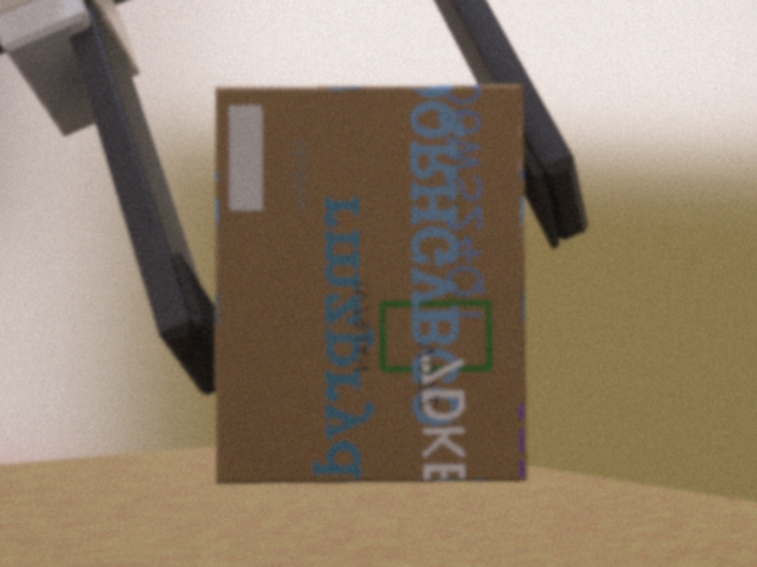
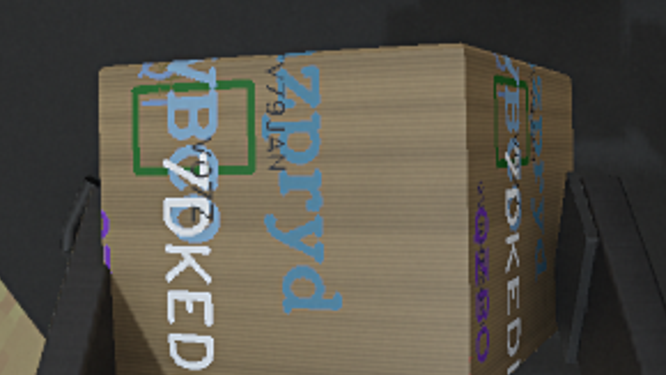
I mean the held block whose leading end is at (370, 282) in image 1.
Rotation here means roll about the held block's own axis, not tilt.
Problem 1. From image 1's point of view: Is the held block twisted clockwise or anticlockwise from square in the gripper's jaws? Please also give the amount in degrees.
23° clockwise

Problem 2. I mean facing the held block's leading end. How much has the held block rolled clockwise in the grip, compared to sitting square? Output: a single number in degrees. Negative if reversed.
23

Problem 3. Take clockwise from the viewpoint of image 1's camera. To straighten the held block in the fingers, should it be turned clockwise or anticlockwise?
anticlockwise
